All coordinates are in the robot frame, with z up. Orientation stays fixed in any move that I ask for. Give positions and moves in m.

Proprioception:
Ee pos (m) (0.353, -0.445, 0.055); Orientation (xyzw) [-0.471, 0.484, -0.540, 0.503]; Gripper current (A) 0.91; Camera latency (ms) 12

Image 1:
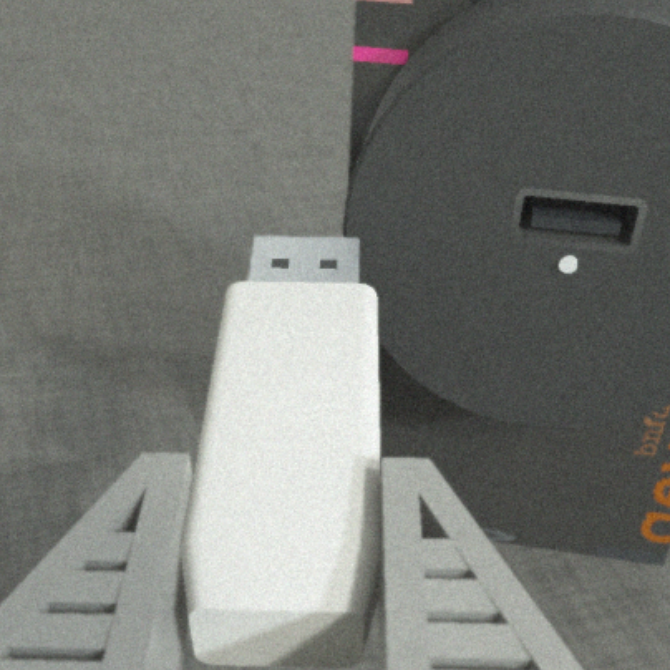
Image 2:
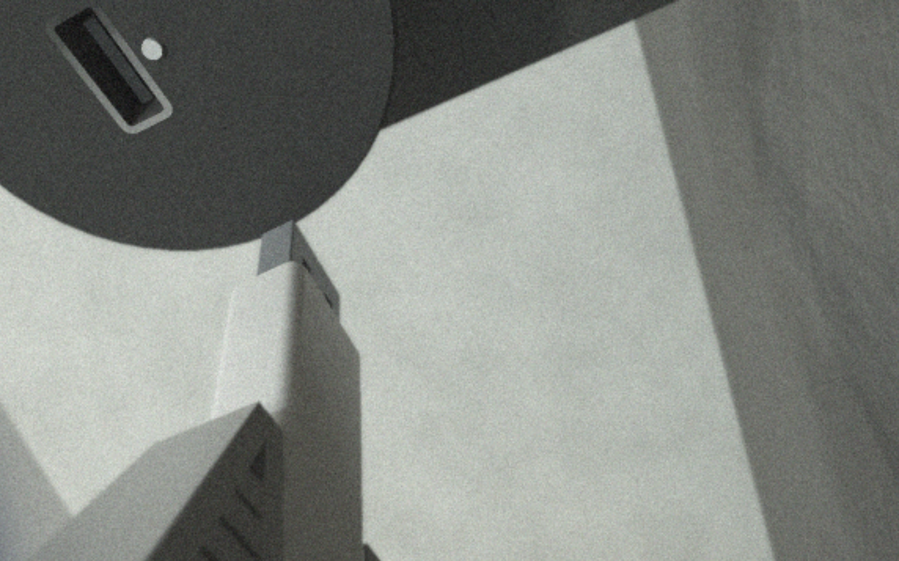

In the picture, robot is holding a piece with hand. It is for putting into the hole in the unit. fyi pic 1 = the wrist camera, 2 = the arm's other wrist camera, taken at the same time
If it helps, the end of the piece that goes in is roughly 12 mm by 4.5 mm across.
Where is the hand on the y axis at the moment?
-0.445
